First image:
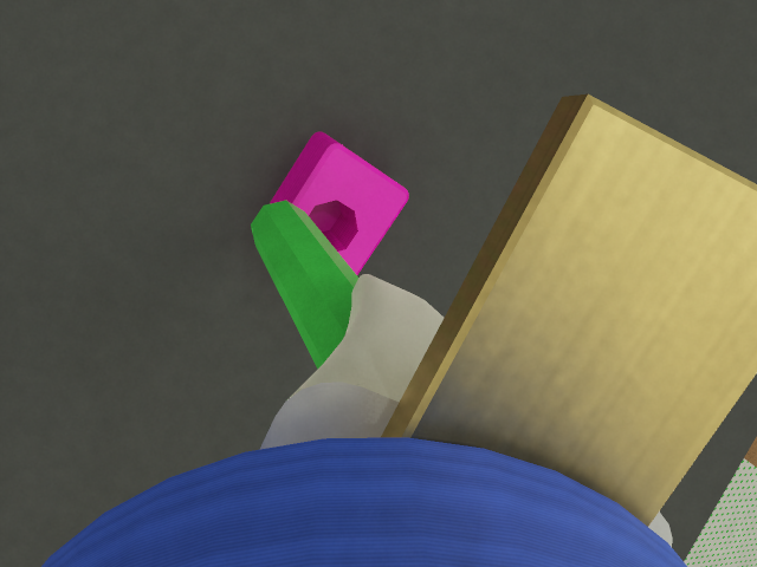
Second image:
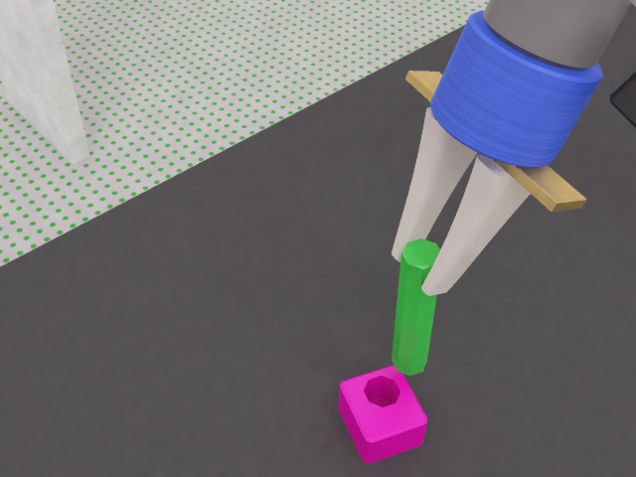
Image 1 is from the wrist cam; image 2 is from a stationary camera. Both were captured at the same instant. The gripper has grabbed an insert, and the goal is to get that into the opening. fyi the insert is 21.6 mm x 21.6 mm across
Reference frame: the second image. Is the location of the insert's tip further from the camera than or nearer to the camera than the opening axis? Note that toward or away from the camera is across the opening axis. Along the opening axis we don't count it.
further

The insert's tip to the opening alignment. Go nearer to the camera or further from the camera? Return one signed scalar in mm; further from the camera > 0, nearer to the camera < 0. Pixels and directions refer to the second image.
-20

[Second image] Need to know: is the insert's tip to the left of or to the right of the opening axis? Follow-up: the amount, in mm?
right, 14 mm

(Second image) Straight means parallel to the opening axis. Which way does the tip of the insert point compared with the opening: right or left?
Right

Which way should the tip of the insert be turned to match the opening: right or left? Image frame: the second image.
Left

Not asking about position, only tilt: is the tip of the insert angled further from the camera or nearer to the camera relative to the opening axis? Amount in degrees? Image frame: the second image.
further, 1°

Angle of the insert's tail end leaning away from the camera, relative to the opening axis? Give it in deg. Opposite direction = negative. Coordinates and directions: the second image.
-1
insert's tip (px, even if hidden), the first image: (279, 227)
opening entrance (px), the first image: (331, 228)
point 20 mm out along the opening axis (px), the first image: (344, 244)
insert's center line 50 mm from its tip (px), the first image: (313, 280)
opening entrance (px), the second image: (382, 391)
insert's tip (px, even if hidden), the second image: (409, 361)
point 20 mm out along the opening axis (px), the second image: (384, 373)
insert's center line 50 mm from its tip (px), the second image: (414, 315)
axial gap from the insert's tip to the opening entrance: 10 mm
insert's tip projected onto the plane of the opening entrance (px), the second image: (407, 370)
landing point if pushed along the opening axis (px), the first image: (274, 219)

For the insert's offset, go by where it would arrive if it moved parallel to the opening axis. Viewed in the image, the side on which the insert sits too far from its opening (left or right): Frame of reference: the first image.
Left

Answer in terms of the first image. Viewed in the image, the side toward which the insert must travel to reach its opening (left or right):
Right

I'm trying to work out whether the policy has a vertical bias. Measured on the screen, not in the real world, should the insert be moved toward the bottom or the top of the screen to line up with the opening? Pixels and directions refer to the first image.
Bottom

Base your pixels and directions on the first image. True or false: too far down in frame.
False
